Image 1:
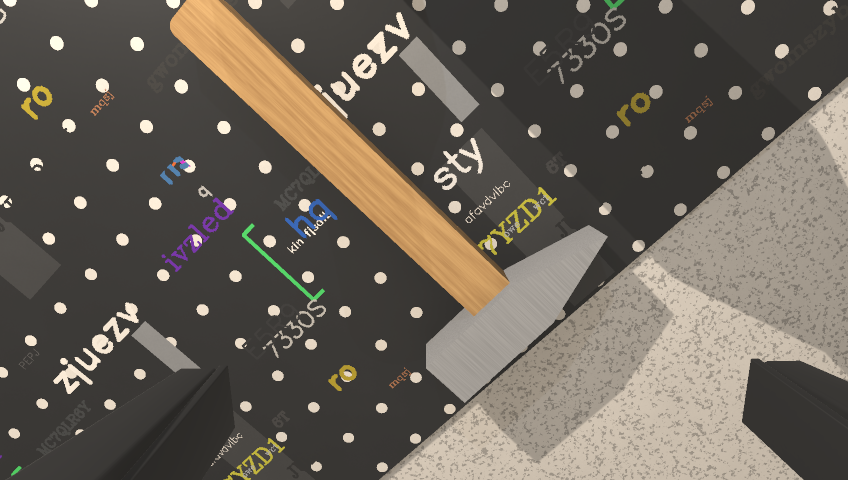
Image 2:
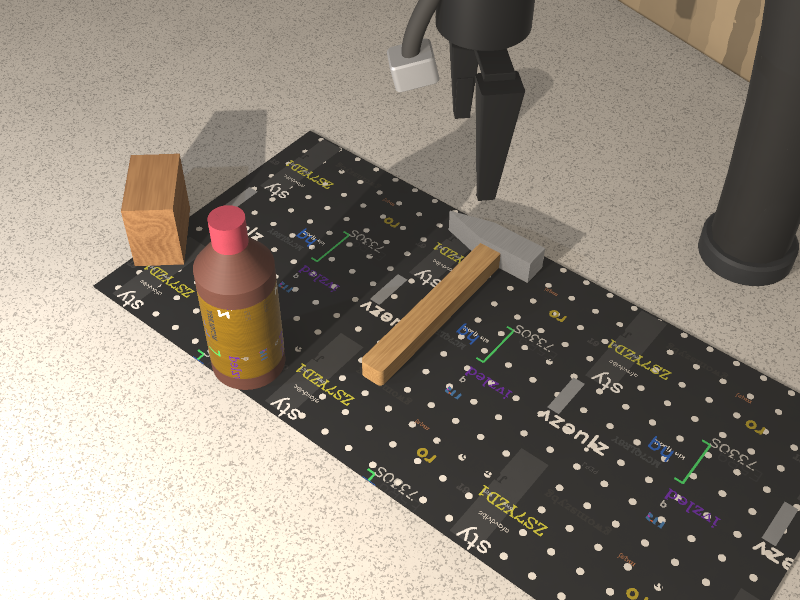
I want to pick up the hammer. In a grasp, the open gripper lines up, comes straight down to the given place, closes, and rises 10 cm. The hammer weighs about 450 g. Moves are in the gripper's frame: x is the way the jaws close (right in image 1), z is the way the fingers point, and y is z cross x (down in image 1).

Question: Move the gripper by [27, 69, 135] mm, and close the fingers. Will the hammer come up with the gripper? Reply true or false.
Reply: false

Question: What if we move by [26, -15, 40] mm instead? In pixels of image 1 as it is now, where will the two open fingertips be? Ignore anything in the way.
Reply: [380, 264] and [754, 259]

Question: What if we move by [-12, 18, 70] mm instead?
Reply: [281, 334] and [572, 330]
